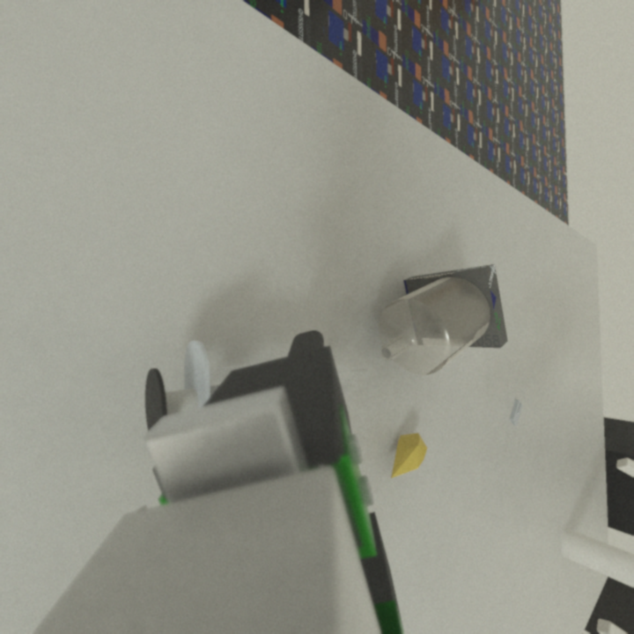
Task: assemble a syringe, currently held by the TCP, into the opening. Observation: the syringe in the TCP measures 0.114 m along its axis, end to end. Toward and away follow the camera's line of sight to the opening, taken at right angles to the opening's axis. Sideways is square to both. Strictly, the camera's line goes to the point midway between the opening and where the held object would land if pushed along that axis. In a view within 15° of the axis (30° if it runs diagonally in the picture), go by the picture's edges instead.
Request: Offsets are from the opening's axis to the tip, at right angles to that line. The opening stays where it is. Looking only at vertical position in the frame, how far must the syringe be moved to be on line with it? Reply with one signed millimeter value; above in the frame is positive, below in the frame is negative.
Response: +3.4 mm
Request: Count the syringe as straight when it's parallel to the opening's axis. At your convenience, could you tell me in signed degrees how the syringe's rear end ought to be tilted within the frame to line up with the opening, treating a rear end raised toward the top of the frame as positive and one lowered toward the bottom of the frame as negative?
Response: -16°
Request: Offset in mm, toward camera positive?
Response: 1.6 mm
